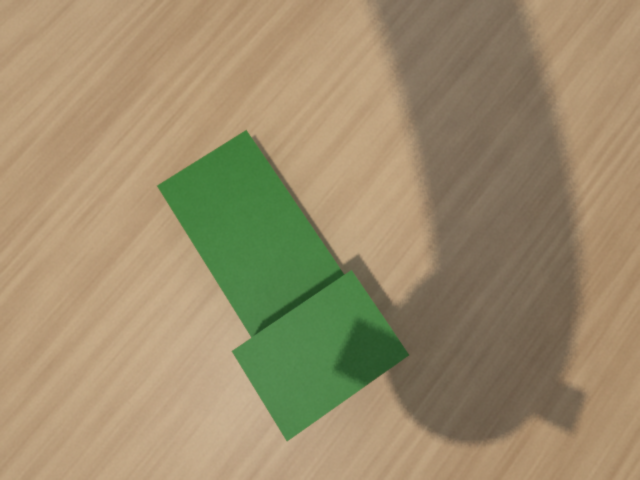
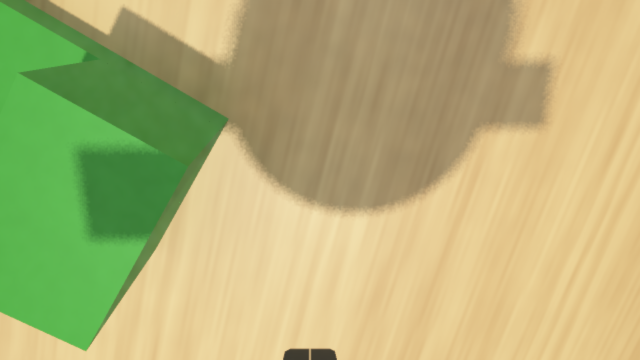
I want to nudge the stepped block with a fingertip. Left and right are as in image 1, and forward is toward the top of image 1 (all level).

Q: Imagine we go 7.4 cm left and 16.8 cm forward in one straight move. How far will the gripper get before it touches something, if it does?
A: All the way
